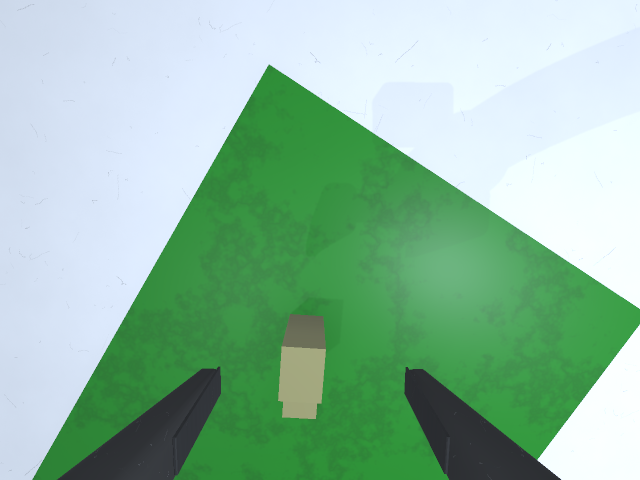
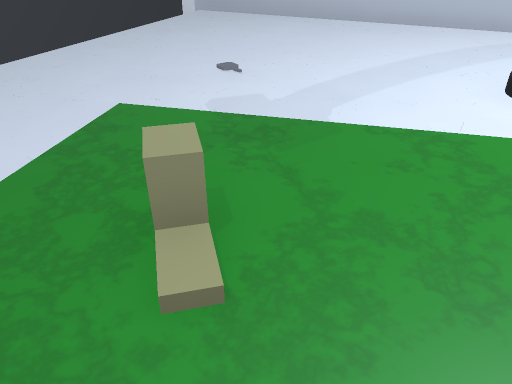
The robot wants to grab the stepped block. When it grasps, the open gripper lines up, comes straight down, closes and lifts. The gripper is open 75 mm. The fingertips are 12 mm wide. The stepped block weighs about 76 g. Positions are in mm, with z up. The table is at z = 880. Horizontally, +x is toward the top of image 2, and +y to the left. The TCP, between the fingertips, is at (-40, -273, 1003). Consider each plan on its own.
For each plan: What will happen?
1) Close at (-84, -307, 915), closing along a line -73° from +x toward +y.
A finger hits the stepped block on the way in.
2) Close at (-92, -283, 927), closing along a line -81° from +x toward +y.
It's held firmly, and lifts cleanly.
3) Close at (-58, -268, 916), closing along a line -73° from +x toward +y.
A finger catches its edge, and pushes it aside.
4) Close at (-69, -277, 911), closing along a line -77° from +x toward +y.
It's held firmly, and lifts cleanly.
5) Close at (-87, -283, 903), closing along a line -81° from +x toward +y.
It's held firmly, and lifts cleanly.
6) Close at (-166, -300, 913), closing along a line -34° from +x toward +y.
The fingers miss it, and close on air.
